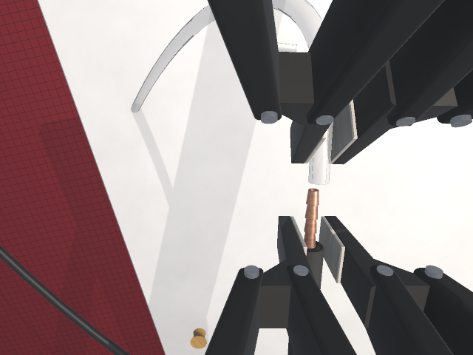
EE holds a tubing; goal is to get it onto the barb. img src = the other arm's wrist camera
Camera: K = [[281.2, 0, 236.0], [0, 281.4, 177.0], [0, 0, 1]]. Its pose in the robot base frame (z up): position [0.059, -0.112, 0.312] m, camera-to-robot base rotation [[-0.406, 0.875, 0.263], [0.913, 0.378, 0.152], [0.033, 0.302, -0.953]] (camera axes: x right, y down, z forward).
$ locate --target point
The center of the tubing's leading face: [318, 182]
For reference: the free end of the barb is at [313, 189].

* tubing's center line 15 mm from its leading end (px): [320, 147]
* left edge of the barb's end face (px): [308, 189]
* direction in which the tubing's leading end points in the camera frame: [0.03, 0.97, 0.26]
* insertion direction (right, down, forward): [0.00, 0.96, 0.27]
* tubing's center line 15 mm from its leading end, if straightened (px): [321, 147]
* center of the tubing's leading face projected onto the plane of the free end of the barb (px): [318, 188]
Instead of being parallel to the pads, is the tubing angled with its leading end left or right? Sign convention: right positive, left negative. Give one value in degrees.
+3
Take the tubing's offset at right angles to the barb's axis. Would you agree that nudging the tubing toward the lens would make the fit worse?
No
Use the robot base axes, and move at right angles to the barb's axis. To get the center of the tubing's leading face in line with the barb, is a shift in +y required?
no
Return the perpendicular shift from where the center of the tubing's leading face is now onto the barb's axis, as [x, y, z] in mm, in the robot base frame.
[1.1, -2.6, 2.5]
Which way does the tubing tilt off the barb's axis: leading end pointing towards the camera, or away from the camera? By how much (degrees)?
0°
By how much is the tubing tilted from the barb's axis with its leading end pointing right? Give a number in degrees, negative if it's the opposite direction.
+2
